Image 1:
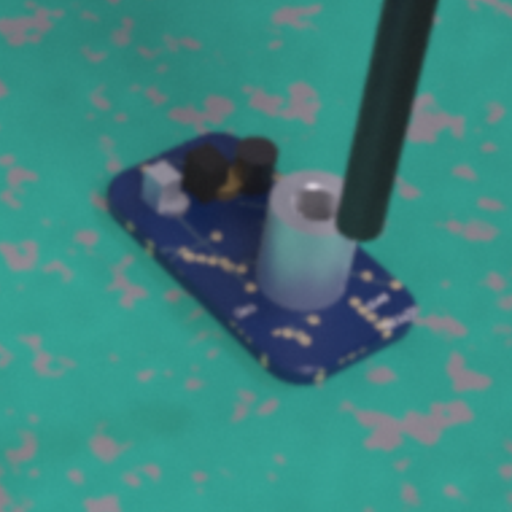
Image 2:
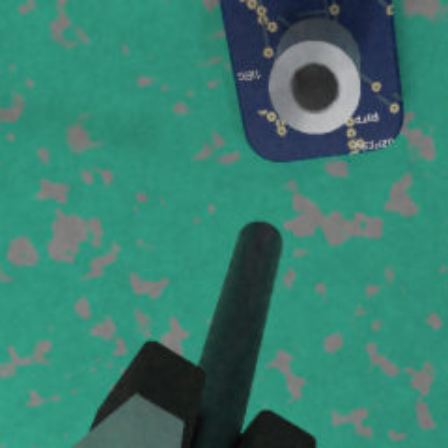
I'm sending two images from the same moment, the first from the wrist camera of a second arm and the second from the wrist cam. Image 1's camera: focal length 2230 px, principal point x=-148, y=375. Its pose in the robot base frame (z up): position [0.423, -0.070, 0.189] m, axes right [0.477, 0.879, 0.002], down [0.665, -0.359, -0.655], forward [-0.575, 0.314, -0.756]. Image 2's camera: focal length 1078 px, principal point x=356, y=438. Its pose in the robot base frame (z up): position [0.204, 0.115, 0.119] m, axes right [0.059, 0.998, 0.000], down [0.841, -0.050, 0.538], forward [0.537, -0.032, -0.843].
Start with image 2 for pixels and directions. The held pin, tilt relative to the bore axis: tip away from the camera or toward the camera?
Toward
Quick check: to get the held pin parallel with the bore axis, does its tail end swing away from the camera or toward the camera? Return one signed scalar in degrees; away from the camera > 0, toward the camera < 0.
-2
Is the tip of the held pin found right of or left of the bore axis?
Left
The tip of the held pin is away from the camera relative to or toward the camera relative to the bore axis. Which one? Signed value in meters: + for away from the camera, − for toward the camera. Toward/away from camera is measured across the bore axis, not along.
+0.0196
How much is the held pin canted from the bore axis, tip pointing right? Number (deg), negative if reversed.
+2
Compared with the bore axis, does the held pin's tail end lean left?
Yes
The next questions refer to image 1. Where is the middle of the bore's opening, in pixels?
x=317, y=202
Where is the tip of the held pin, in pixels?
x=359, y=224
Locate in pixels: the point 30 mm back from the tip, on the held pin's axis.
x=395, y=65
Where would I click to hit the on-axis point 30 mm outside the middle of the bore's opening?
x=351, y=50
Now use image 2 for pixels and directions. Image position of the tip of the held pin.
x=260, y=242
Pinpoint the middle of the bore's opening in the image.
x=314, y=88
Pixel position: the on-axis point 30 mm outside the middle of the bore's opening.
x=307, y=150
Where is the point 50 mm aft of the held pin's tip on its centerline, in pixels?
x=211, y=426
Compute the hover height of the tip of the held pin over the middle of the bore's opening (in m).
0.0157 m
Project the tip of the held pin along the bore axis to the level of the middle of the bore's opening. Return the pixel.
x=267, y=205
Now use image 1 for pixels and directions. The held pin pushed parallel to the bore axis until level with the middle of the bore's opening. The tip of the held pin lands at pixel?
x=340, y=300
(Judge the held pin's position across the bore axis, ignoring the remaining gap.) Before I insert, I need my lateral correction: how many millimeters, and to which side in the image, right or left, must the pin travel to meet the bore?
6.5 mm, left
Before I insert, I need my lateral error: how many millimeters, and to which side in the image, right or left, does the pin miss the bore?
6.5 mm, right
